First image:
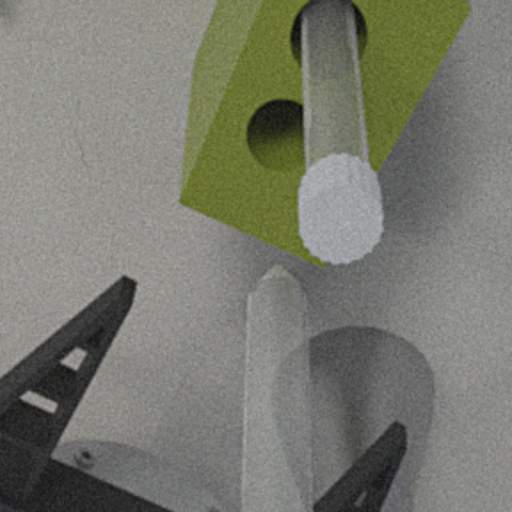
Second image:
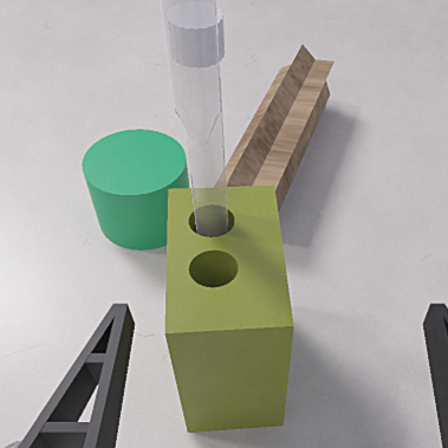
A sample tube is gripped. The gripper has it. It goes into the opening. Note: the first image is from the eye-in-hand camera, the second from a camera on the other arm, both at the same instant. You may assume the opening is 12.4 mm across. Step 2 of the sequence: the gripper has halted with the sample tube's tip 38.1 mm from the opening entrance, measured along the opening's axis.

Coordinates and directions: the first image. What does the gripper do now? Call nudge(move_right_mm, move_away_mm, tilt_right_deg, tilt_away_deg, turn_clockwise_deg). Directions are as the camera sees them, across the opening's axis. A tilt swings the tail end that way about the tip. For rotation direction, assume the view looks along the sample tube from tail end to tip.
nudge(0.7, -1.0, 0, 0, 0)
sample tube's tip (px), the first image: (277, 271)
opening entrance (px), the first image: (282, 136)
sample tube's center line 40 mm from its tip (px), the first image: (277, 456)
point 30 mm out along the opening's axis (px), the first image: (282, 234)
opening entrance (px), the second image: (213, 268)
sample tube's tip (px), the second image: (201, 142)
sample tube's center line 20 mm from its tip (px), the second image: (191, 39)
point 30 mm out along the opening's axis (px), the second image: (205, 172)
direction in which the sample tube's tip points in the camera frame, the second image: [-0.04, 0.58, 0.82]
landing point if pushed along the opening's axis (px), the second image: (212, 272)
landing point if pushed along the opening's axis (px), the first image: (277, 142)
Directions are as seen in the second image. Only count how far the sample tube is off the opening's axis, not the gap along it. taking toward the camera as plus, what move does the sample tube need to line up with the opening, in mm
-1 mm
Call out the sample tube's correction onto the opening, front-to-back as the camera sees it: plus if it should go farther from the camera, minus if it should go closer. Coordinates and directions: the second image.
+1 mm
